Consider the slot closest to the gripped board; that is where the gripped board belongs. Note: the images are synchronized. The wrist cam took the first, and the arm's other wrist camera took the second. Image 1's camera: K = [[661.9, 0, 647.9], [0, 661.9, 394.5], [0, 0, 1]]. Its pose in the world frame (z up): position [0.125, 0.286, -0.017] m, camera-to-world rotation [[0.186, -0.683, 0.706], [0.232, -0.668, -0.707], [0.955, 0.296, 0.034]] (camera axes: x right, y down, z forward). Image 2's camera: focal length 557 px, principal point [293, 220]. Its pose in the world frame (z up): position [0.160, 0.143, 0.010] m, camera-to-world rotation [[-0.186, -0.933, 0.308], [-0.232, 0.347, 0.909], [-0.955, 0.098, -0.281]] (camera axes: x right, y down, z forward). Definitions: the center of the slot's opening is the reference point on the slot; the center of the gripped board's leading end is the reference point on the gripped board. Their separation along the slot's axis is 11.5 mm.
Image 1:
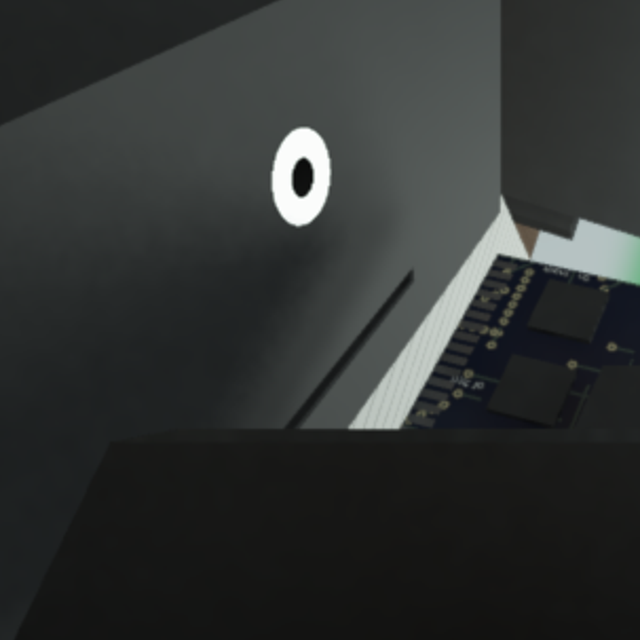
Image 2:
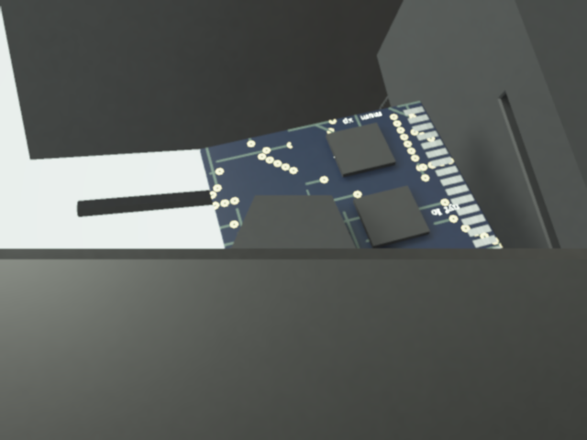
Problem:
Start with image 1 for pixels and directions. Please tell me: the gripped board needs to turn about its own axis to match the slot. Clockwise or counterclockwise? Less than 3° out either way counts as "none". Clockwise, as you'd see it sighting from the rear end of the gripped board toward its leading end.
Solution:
clockwise

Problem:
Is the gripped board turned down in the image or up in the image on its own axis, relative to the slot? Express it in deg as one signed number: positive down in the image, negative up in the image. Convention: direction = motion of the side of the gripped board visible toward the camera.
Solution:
+14

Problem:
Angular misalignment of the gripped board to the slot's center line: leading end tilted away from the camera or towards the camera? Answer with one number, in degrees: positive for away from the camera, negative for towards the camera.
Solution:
+7

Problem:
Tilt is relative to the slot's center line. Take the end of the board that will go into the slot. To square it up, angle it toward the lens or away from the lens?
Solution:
Toward the lens
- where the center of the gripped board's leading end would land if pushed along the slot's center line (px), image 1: [358, 342]
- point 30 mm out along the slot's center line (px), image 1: [560, 416]
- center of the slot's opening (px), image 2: [540, 205]

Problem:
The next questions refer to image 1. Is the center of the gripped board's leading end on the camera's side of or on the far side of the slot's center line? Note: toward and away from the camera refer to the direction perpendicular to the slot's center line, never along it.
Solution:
far side
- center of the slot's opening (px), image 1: [344, 361]
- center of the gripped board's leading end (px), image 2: [470, 193]
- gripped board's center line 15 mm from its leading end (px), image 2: [384, 214]
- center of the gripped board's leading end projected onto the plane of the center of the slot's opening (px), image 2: [531, 185]
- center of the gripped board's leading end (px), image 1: [438, 363]

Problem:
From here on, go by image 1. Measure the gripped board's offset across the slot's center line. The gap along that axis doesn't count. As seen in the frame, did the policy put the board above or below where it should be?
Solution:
Above
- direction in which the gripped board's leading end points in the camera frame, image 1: [-0.96, -0.24, 0.15]
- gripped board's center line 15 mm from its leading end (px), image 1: [540, 388]
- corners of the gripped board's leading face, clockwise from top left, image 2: [421, 101], [534, 302], [530, 307], [419, 107]
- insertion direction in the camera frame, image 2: [0.97, -0.12, 0.21]
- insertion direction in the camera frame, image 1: [-0.97, -0.24, 0.02]
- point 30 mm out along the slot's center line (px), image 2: [369, 228]
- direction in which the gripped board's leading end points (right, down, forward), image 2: [0.96, -0.24, 0.15]

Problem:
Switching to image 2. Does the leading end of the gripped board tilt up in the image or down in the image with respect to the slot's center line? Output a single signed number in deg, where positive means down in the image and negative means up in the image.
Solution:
-6
